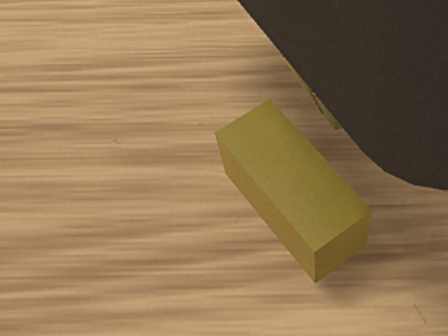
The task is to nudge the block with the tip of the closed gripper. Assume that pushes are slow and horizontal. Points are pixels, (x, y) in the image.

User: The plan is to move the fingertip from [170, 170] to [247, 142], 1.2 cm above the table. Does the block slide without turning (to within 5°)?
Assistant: No.
